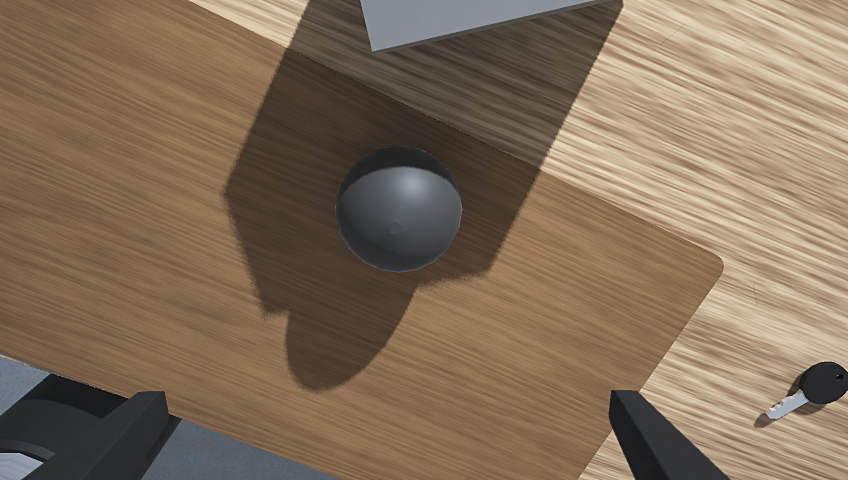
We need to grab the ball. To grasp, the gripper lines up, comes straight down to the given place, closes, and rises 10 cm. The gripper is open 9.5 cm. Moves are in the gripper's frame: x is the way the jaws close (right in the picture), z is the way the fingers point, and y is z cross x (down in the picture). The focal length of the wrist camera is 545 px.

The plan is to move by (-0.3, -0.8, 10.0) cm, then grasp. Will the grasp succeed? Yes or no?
No

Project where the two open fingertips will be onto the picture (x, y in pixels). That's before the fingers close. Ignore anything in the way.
(276, 228) and (523, 227)

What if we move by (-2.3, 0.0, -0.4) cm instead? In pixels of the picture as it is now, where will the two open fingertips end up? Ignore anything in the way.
(47, 415) and (502, 414)

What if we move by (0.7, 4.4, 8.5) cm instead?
(302, 367) and (547, 366)

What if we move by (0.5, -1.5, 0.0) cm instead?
(177, 343) and (639, 342)
